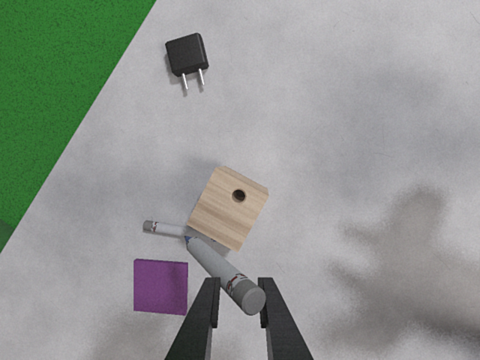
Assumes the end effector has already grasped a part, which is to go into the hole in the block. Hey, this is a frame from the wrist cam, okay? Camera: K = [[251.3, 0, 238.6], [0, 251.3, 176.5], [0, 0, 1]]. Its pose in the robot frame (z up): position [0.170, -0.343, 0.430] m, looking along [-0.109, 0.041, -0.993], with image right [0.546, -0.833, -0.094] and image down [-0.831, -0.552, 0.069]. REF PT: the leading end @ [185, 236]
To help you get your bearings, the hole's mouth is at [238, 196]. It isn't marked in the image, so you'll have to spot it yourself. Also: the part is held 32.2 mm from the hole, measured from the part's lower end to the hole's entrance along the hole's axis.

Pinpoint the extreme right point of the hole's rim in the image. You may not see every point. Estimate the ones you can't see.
[245, 196]
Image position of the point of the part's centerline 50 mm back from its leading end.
[206, 257]
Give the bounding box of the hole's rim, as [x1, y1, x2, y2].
[231, 189, 245, 203]
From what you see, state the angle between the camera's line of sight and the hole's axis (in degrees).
10°
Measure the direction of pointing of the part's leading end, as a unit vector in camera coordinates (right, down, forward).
[-0.46, -0.05, 0.88]
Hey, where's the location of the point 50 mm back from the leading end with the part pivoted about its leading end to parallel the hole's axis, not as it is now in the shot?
[159, 261]
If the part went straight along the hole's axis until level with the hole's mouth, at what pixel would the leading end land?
[195, 225]
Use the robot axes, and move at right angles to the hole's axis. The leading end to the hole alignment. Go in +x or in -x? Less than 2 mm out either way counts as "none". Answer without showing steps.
+x
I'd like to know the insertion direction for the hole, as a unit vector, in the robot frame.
[0.00, 0.00, -1.00]
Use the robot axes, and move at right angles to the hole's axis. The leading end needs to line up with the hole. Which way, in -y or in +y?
-y
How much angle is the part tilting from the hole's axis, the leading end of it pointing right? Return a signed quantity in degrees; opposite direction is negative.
-33
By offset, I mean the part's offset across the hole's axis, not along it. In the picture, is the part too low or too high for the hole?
It's too low in the picture.
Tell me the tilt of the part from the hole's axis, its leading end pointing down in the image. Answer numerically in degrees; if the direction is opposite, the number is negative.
1
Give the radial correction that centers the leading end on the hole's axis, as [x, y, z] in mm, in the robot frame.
[45.4, -17.8, 0.0]
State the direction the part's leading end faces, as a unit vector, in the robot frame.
[-0.31, 0.45, -0.84]
